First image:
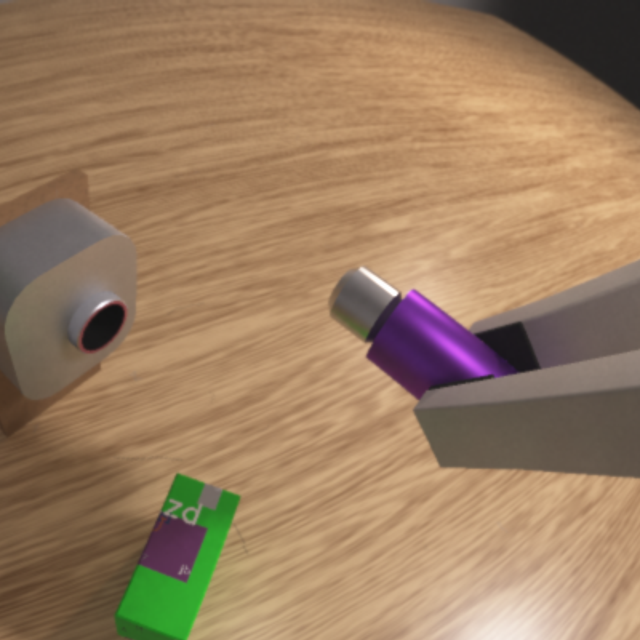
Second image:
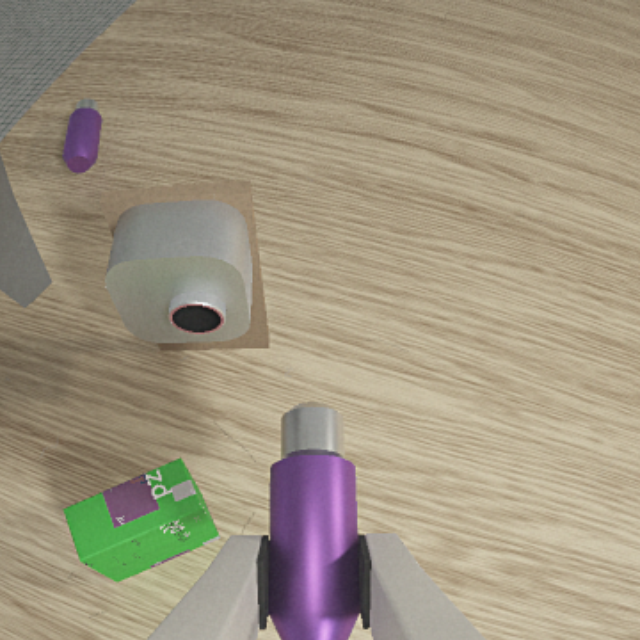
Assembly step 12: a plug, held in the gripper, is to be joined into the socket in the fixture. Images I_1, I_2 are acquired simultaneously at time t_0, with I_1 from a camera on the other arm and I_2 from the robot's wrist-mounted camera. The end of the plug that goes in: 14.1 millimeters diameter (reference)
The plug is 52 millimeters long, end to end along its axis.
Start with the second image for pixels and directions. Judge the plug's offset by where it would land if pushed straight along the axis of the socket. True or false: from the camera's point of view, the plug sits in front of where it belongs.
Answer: True
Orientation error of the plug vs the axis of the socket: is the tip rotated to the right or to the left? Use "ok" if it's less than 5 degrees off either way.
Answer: ok
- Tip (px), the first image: (341, 286)
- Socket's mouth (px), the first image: (103, 327)
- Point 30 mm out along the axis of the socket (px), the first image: (187, 399)
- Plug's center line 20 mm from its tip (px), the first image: (412, 340)
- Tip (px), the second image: (312, 411)
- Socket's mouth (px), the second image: (196, 319)
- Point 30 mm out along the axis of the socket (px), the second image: (189, 410)
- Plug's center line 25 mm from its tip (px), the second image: (313, 518)
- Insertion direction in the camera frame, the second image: [-0.02, -0.91, 0.41]
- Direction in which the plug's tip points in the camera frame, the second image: [-0.01, -0.92, 0.40]
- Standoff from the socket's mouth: 43 mm
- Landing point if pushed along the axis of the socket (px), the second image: (309, 262)
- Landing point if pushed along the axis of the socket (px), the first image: (201, 196)
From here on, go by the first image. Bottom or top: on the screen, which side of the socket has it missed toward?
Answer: top
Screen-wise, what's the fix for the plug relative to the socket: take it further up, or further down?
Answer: Take it further down on the screen.
